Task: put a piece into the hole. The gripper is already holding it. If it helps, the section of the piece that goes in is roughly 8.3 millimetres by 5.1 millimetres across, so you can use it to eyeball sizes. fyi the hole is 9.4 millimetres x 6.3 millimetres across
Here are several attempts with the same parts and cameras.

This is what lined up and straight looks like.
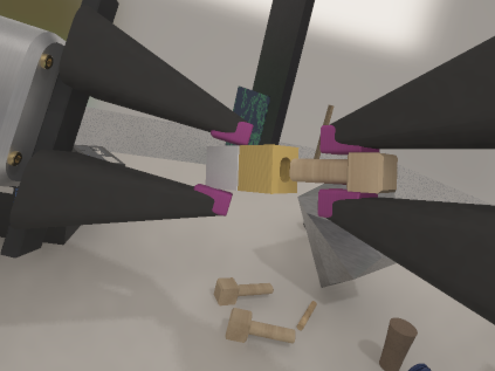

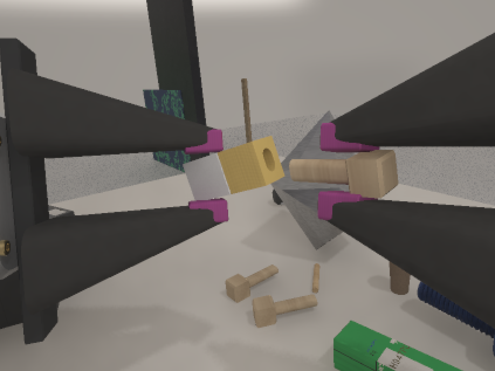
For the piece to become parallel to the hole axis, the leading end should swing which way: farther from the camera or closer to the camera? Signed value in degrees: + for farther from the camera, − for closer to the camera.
-11

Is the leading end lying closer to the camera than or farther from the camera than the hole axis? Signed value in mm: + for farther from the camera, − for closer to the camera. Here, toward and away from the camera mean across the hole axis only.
-5

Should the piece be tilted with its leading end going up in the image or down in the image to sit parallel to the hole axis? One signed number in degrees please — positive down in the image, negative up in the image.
12

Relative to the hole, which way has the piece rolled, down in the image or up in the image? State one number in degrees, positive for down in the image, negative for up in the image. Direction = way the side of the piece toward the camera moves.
2

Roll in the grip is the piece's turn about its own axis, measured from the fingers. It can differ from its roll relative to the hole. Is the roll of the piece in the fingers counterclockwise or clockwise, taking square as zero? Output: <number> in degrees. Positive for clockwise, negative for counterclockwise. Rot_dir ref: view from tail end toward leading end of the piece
-18
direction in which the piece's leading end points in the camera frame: [-0.77, -0.02, 0.64]

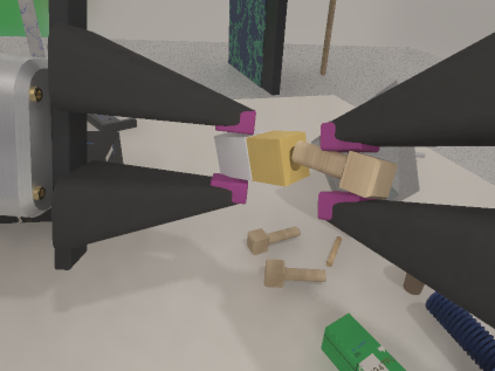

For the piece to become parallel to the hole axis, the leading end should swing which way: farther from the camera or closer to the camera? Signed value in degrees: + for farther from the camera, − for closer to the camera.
-4

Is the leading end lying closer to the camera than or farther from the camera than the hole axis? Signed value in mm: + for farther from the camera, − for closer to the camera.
-1

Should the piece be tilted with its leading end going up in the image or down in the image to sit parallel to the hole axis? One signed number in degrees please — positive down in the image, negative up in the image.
10

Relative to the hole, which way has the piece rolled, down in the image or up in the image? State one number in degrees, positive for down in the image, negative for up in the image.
-22

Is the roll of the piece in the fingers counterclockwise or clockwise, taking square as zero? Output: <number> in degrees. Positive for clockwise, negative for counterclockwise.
5
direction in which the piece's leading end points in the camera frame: [-0.67, -0.27, 0.69]

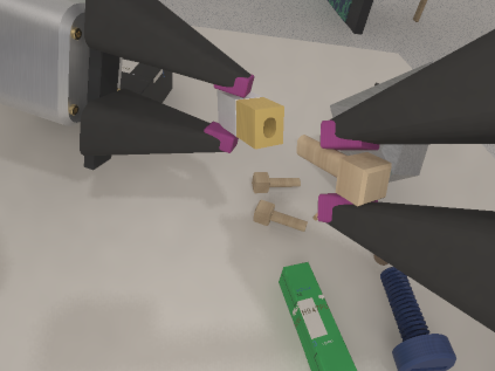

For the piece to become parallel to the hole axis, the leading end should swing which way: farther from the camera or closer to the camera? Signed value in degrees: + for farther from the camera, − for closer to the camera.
0

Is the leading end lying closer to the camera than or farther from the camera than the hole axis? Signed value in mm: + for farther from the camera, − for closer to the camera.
-4

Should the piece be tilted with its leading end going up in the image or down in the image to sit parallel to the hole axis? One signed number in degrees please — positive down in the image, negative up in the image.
0

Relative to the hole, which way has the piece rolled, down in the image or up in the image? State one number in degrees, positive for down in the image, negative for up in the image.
-2

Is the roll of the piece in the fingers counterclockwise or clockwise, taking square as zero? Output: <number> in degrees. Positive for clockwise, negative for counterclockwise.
-13
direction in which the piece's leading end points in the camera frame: [-0.57, -0.37, 0.74]

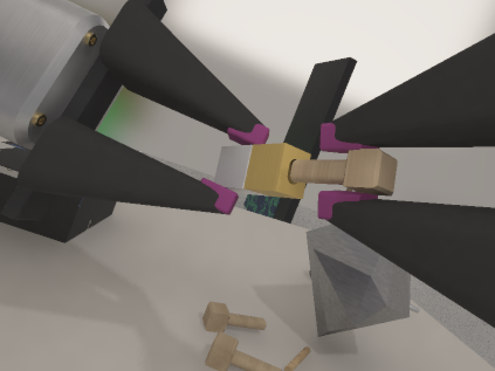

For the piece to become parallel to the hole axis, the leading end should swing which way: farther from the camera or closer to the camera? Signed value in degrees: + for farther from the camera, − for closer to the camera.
0

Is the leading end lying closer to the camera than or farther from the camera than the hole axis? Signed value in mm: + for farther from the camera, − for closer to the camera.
0

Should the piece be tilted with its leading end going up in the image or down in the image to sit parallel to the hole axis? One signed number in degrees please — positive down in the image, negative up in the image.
0

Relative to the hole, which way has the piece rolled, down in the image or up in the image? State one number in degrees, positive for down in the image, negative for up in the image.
0

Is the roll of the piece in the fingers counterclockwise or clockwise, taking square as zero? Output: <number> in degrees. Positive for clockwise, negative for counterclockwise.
13
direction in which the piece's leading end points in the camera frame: [-0.72, -0.01, 0.69]

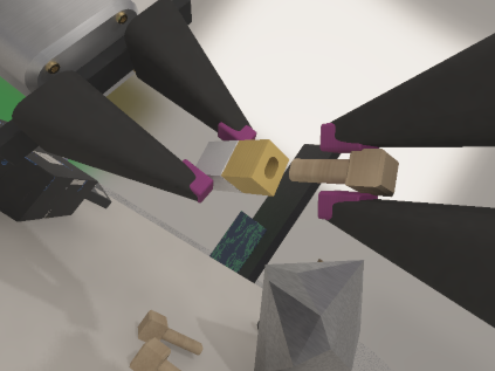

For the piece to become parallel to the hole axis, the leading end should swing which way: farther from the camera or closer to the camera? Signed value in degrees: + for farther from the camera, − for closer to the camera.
0

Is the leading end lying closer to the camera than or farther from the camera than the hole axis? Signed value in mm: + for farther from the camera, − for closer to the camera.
-3

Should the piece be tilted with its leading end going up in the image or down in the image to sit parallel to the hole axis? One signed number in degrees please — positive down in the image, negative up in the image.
0

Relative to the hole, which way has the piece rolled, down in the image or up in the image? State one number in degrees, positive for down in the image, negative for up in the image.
15

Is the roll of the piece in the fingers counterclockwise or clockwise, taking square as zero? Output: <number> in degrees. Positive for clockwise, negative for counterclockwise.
16
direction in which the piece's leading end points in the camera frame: [-0.77, -0.02, 0.64]

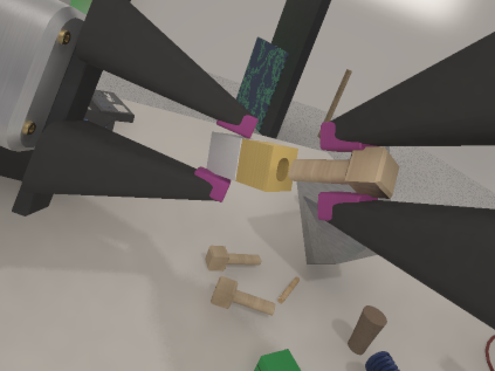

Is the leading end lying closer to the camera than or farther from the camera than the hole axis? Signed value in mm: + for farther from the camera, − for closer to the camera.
-4

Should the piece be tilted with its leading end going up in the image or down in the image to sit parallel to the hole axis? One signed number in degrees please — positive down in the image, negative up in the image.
-10

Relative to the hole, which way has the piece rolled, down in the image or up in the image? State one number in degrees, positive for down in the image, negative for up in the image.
-26

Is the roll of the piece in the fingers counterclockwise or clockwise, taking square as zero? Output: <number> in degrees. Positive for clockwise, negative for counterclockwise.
26
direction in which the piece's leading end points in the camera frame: [-0.77, -0.02, 0.64]

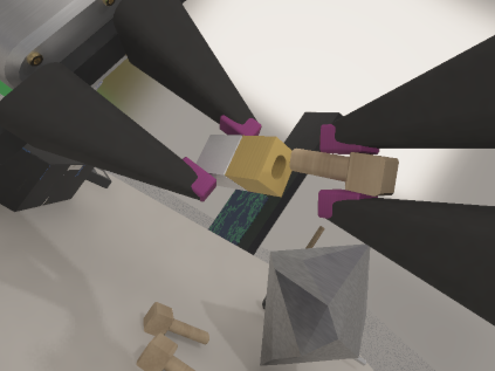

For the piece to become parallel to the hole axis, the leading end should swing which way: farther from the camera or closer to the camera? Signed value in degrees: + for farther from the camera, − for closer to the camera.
0

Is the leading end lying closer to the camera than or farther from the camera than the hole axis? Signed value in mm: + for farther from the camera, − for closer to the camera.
3

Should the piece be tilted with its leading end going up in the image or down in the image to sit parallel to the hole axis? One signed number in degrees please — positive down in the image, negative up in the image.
4

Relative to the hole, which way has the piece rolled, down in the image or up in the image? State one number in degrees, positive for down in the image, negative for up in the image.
26

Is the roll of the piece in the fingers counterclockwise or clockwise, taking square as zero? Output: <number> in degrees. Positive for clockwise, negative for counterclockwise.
0
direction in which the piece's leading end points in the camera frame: [-0.76, -0.16, 0.63]
